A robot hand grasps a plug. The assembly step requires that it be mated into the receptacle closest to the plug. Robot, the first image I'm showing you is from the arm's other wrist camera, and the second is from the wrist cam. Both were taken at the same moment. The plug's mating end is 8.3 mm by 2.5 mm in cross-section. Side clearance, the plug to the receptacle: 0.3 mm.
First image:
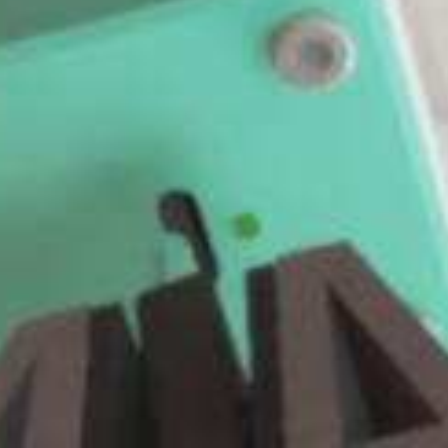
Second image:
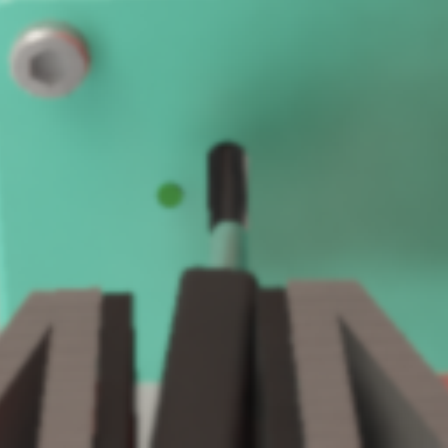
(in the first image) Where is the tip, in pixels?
(182, 281)
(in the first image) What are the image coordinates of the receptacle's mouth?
(189, 240)
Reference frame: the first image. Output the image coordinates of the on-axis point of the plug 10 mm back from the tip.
(203, 388)
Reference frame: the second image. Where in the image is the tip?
(231, 268)
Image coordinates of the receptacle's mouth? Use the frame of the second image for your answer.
(227, 191)
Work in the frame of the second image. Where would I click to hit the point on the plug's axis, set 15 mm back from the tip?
(207, 435)
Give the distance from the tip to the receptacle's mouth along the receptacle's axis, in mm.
6.3 mm
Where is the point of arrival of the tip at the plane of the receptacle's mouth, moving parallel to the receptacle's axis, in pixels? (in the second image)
(227, 210)
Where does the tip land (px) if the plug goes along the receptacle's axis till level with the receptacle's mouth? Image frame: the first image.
(182, 220)
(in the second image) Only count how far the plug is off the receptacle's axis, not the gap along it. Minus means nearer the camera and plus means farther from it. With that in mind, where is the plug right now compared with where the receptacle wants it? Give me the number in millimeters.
+1.7 mm
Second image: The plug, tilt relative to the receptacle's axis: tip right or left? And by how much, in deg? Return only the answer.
Right, 8 degrees
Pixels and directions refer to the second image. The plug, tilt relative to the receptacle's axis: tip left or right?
Right
